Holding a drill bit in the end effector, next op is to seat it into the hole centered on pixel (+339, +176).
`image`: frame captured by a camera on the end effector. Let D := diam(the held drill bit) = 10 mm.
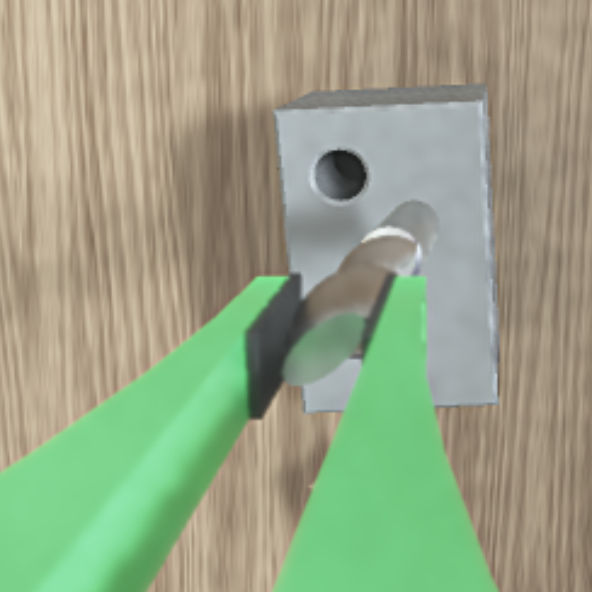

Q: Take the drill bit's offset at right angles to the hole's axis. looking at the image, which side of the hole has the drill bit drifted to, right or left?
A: right

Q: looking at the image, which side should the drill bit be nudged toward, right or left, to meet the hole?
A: left

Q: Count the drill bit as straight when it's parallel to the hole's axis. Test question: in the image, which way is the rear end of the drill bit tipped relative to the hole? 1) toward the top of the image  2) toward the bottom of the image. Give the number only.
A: 1

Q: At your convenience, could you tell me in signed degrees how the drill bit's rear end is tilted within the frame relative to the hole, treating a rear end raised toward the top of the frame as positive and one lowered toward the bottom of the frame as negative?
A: +6.5°

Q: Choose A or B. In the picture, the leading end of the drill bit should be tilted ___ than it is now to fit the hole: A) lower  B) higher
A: B

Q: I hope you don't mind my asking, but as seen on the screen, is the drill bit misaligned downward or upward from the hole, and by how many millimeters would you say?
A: Downward, 6.3 mm

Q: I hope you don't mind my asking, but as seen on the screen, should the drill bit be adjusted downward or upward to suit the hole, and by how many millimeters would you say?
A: Upward, 6.3 mm
